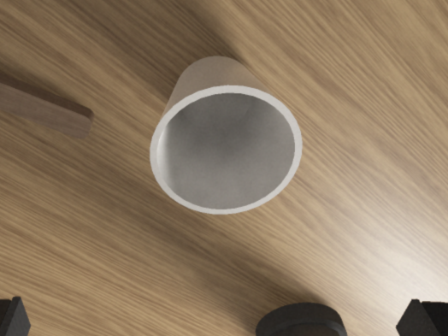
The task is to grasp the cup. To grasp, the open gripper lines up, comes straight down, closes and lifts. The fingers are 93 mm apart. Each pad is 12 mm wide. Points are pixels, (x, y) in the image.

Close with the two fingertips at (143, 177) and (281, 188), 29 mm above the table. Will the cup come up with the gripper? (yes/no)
no
